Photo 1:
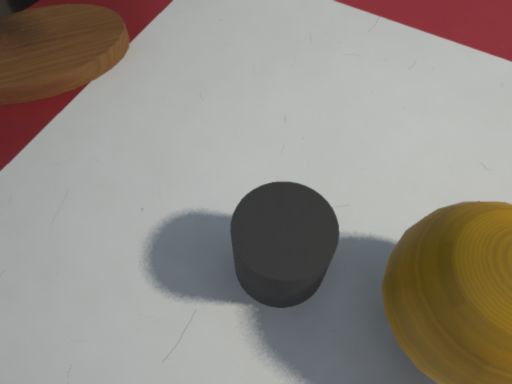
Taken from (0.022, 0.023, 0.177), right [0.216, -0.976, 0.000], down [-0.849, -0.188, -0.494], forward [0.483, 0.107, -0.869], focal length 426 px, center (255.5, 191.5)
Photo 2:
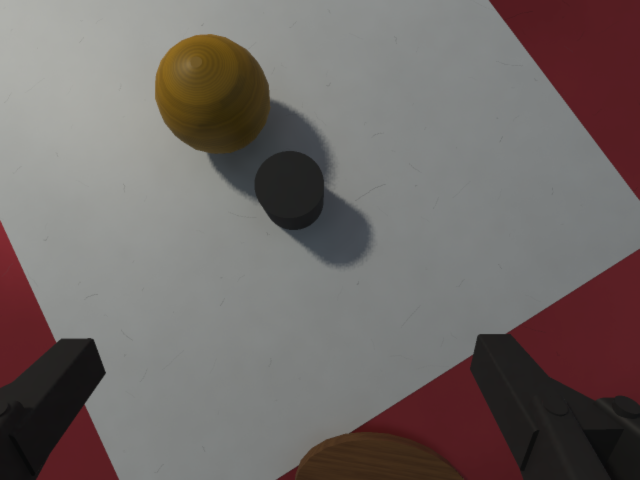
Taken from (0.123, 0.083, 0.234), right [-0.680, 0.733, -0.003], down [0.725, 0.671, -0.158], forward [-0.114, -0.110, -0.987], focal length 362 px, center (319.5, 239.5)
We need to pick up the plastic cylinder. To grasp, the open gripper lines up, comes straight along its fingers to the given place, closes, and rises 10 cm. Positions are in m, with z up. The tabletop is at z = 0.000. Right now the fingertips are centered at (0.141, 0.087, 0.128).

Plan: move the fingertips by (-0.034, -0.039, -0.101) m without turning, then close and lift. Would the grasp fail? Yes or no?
Yes
